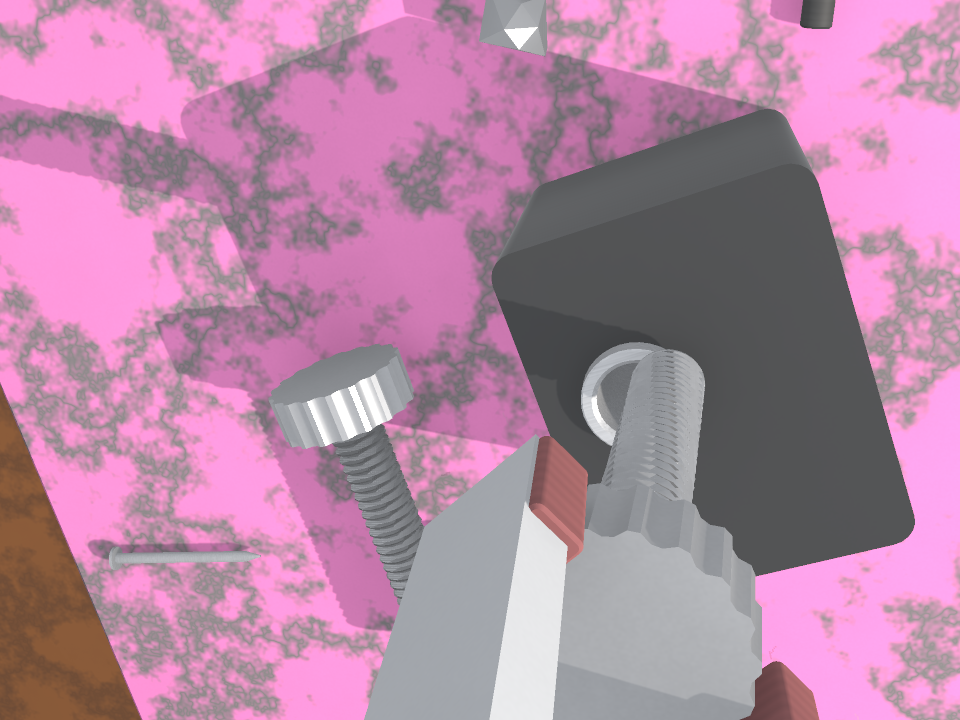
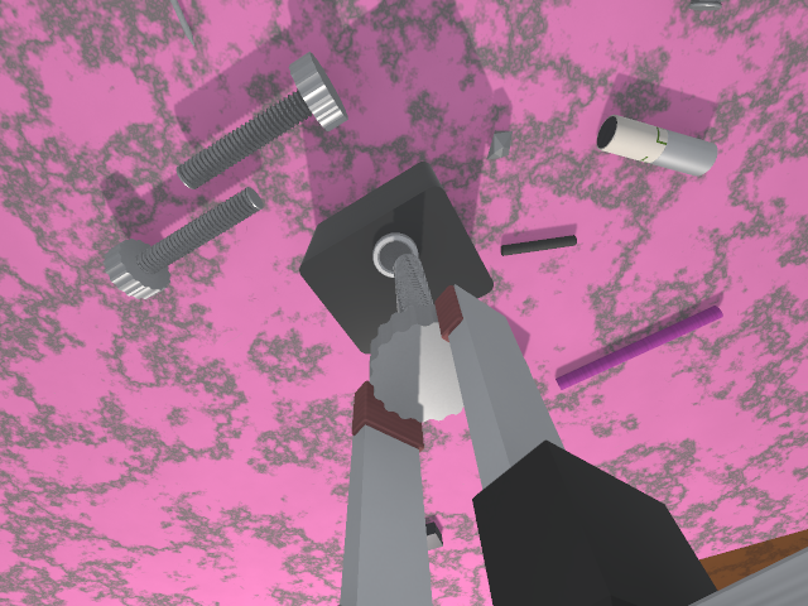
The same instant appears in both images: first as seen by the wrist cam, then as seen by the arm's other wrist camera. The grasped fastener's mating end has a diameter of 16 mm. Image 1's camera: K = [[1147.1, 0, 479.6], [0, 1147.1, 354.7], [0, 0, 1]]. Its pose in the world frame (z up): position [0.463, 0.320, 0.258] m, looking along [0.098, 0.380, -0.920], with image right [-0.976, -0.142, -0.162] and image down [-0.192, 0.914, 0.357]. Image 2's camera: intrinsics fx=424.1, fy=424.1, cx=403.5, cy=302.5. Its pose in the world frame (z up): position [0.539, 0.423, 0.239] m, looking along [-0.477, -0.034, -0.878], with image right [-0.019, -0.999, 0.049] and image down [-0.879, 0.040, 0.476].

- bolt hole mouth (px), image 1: (637, 402)
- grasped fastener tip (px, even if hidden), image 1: (668, 382)
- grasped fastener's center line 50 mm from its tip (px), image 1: (647, 484)
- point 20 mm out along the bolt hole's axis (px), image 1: (633, 441)
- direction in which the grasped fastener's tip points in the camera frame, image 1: [0.22, -0.34, 0.92]
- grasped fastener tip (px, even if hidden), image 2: (407, 267)
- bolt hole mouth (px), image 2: (395, 257)
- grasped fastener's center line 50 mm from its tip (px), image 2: (415, 306)
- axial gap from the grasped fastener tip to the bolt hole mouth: 0.6 mm
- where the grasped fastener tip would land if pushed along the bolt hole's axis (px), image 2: (407, 266)
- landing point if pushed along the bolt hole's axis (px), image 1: (668, 381)
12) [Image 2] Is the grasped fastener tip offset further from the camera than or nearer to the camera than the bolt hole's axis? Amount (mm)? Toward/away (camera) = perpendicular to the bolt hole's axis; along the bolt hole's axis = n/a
further, 6.1 mm
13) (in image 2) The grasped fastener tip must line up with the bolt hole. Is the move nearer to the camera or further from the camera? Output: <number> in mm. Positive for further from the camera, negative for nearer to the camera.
-6.1
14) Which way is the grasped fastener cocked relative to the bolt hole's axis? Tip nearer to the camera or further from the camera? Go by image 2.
further
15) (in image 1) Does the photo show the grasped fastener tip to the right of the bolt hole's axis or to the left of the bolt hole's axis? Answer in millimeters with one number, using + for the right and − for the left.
6.4
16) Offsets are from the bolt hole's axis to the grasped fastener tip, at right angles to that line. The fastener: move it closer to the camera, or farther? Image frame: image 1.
Farther
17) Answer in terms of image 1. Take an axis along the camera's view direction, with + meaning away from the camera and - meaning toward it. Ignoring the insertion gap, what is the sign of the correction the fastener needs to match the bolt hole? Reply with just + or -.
+
